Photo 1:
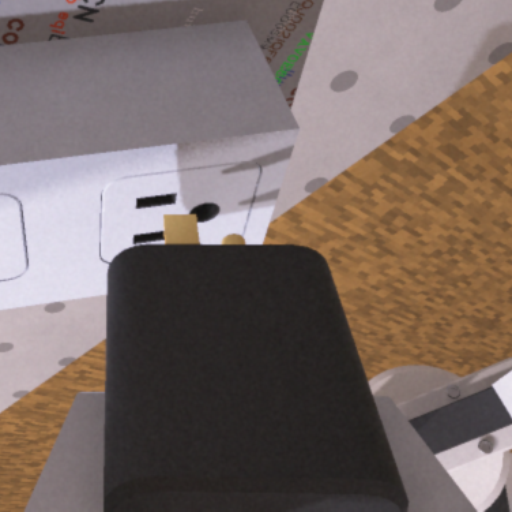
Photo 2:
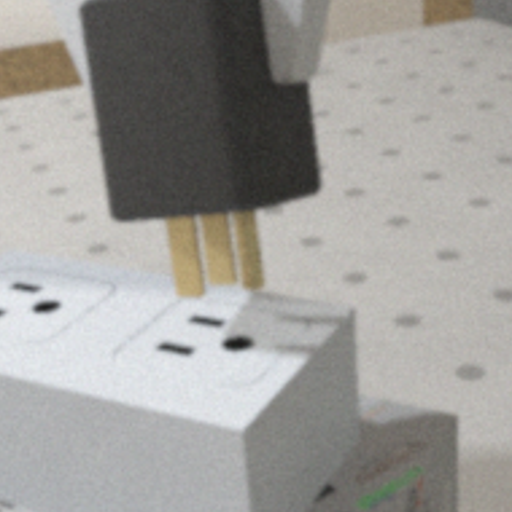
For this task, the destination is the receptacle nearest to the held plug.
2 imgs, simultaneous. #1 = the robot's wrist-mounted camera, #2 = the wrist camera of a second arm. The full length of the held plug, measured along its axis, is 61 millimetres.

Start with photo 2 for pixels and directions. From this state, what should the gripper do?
Swing the held plug's tail end 2° to the right and 17° toward the viewer, pivoting on its tip. Move the held plug 4.3 mm to the left and 2.3 mm toward the viewer. Then slide it straight in.
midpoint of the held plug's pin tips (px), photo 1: (203, 240)
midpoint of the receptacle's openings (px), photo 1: (177, 216)
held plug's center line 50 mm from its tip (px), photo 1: (236, 473)
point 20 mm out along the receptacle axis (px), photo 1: (202, 297)
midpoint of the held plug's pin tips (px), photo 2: (229, 290)
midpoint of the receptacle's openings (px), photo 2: (212, 338)
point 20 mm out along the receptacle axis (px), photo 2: (204, 250)
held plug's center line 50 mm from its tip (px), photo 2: (195, 44)
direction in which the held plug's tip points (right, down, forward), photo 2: [0.13, 0.98, 0.12]
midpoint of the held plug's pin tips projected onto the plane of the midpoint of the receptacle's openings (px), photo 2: (233, 331)
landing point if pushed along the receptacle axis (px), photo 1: (190, 202)
